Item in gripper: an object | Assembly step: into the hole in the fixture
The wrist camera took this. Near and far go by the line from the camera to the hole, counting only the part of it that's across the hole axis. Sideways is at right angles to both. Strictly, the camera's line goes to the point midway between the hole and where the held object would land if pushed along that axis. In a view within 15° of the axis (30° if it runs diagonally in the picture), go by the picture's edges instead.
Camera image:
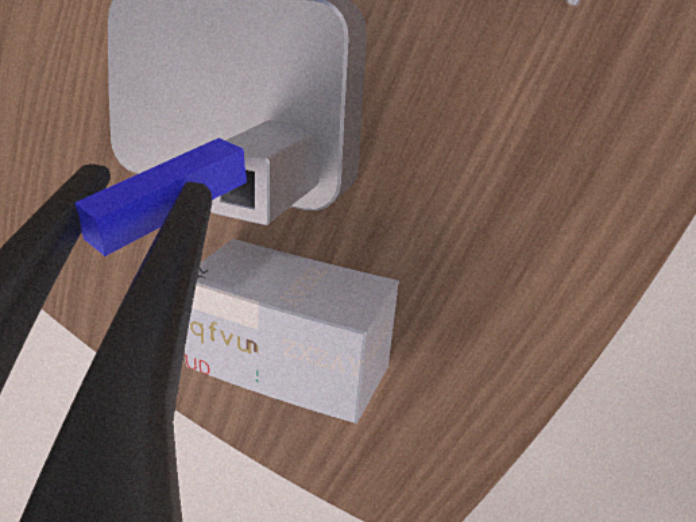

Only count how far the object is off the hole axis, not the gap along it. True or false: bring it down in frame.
True

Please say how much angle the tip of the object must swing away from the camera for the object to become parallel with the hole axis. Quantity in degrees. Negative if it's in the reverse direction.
21

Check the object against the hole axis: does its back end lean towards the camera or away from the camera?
Away

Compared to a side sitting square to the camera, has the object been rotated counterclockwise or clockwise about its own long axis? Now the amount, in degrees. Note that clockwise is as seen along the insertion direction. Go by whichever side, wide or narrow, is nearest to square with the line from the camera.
Clockwise, 34°

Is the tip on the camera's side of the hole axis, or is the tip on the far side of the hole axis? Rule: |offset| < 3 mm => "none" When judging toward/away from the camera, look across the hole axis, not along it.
Camera's side

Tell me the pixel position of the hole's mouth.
[237, 186]

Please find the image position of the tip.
[232, 159]

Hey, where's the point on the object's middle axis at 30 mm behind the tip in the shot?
[111, 218]

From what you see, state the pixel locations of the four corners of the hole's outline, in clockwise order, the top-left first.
[220, 165], [254, 171], [254, 208], [220, 201]

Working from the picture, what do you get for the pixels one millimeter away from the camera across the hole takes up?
3.7

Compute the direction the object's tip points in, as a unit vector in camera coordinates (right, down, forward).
[0.58, -0.30, 0.76]

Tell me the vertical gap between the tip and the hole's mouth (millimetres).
3.8 mm

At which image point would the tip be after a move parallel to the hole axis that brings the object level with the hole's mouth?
[241, 155]

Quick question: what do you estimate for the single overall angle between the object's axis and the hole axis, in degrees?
21°
